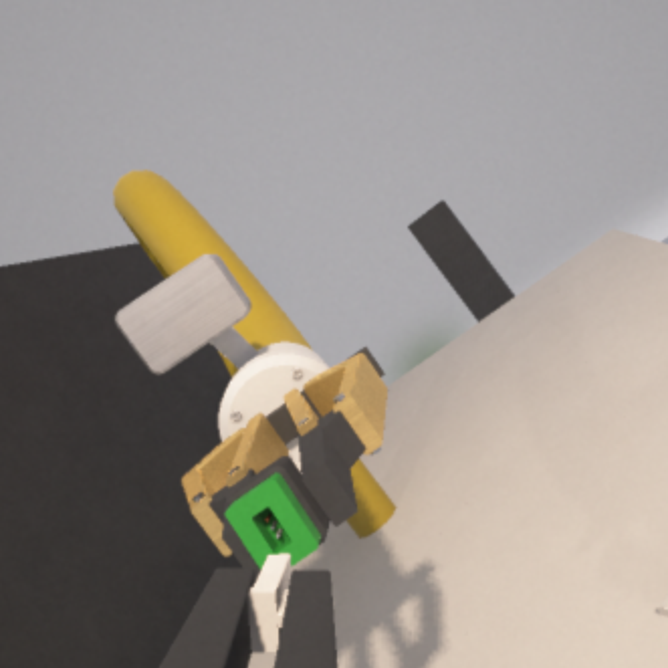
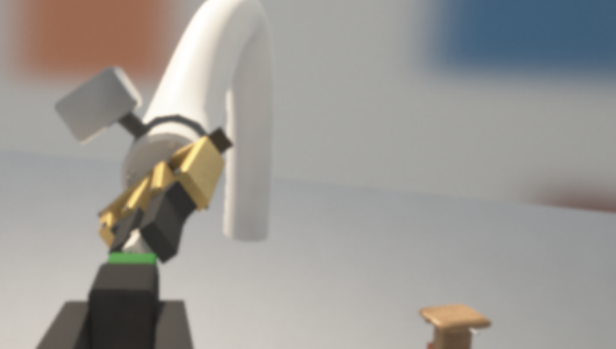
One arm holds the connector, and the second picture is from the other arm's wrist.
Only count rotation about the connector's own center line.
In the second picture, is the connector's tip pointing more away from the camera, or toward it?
Toward

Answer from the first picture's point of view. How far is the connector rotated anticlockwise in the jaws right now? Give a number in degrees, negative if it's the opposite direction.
6

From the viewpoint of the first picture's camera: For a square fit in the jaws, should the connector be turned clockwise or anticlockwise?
Clockwise

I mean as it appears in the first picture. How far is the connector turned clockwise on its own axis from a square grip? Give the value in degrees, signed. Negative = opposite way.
-6
